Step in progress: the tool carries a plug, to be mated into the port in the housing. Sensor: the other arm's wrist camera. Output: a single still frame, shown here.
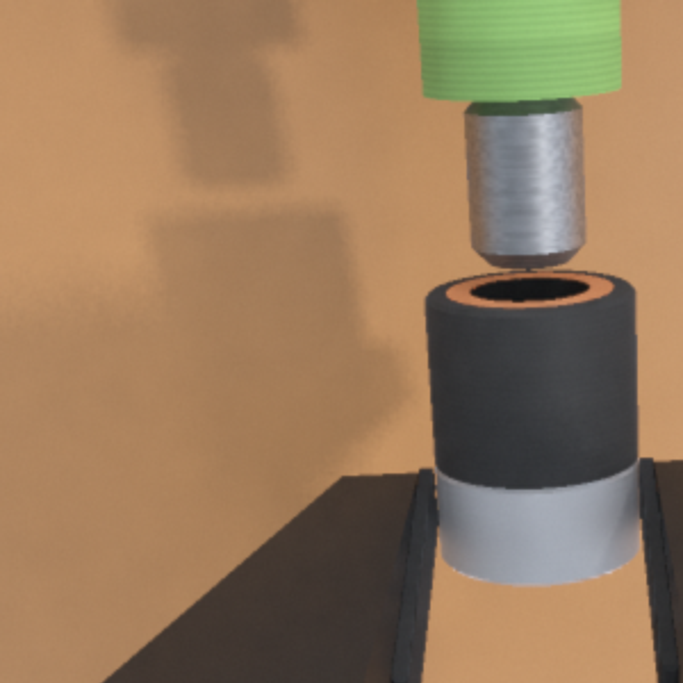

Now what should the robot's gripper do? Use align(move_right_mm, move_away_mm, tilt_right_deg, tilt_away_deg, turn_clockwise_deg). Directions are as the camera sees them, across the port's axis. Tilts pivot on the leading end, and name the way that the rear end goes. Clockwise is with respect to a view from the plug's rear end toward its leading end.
align(-0.1, -0.1, 0, 0, 0)
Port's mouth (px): [529, 289]
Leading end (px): [529, 261]
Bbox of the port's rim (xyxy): [469, 277, 590, 302]
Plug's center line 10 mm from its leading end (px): [524, 140]
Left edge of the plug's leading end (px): [489, 263]
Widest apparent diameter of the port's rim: 121 px
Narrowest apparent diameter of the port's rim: 25 px
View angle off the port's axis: 78°
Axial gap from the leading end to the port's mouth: 2.4 mm
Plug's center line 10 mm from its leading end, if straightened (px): [524, 140]
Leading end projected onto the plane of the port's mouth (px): [530, 289]
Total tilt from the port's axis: 0°
